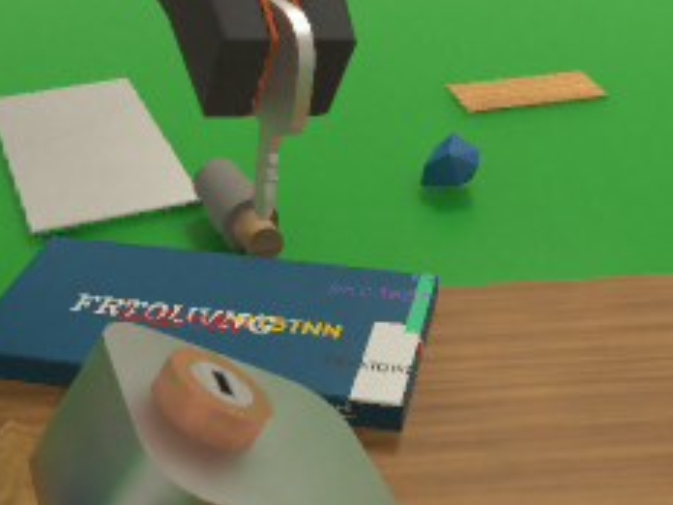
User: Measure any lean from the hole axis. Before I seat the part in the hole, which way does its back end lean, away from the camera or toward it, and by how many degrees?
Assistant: Toward the camera, by 15 degrees.
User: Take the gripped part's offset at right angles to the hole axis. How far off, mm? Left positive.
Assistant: 10.0 mm
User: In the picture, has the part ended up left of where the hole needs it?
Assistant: Yes
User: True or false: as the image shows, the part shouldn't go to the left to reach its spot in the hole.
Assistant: True
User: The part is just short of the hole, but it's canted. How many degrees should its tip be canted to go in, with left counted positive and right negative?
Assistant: +24°
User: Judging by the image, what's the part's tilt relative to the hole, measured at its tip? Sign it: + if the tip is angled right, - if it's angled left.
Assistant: 24°
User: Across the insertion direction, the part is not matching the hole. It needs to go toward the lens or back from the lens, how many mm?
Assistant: Toward the lens, 29.2 mm.
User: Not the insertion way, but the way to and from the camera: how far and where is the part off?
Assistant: 29.2 mm too far from the camera
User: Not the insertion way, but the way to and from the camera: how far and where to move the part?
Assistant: 29.2 mm closer to the camera
